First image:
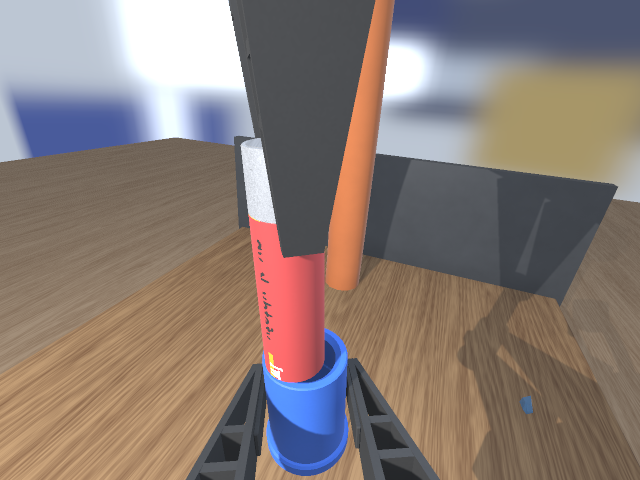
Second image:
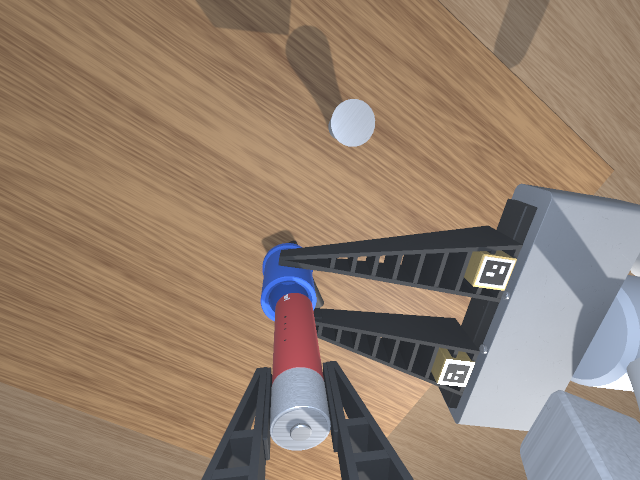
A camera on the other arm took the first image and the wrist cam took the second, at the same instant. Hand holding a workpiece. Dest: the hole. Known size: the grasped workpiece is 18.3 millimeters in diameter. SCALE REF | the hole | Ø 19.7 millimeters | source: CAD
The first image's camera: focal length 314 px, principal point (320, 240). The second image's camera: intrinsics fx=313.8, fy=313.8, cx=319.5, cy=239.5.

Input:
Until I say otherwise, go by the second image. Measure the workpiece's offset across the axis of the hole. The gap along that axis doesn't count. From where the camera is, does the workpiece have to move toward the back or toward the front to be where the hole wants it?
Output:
front
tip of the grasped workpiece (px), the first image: (295, 358)
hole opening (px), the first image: (305, 353)
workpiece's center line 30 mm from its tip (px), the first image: (290, 276)
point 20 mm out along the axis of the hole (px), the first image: (303, 302)
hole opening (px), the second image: (288, 301)
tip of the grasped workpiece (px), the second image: (294, 308)
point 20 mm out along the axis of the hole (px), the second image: (289, 326)
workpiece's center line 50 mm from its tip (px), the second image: (298, 389)
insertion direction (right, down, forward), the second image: [-0.11, -0.35, 0.93]
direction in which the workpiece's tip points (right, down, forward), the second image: [-0.11, -0.35, 0.93]
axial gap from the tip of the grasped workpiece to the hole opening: 1.0 mm
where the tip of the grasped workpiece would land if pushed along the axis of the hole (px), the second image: (294, 307)
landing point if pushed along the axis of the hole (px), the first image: (295, 360)
